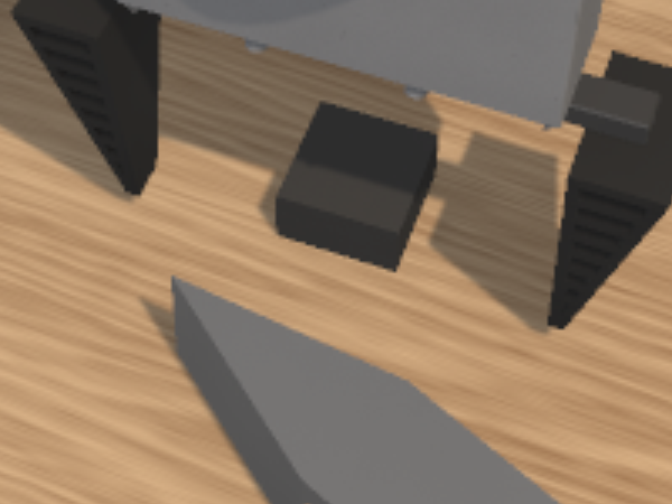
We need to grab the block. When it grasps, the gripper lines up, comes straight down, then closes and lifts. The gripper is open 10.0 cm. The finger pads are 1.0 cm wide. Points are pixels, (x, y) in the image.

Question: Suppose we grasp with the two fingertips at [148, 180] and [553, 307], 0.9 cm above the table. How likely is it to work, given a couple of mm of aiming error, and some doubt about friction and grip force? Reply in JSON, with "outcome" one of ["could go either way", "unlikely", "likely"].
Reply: {"outcome": "could go either way"}
